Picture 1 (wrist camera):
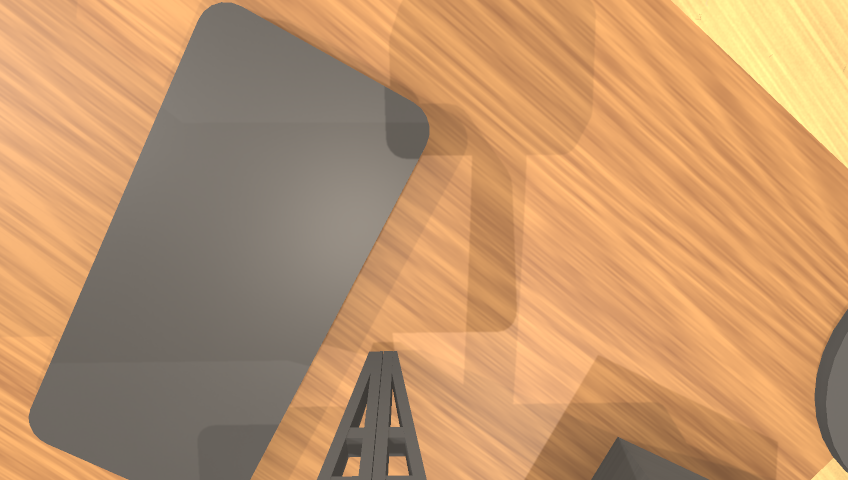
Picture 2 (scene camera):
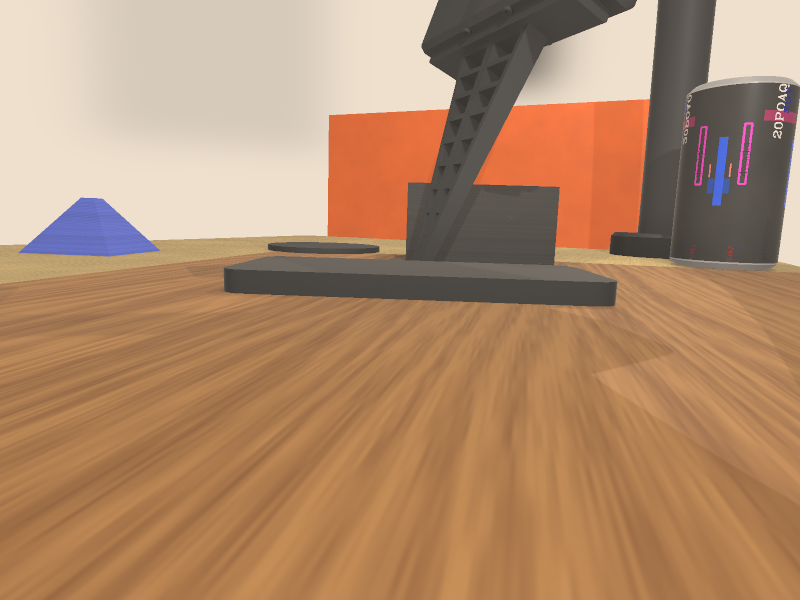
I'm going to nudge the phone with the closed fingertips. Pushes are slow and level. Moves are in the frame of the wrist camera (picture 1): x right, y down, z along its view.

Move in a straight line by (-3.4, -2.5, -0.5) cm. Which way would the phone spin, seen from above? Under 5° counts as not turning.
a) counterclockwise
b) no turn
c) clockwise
a

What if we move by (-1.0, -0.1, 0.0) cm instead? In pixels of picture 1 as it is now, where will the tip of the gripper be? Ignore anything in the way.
(348, 354)

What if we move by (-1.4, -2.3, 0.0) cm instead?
(335, 281)
